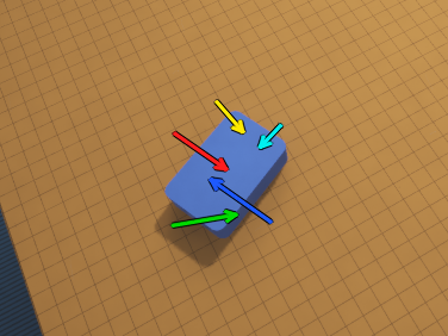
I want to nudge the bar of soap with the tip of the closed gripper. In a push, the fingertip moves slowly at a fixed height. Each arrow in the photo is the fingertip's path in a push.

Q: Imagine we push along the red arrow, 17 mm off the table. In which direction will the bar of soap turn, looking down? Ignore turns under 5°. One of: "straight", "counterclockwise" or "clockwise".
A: straight

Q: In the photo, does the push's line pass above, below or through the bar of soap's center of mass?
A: Through it

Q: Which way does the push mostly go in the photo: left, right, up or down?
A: right

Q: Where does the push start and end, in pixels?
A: From (174, 133) to (225, 168)
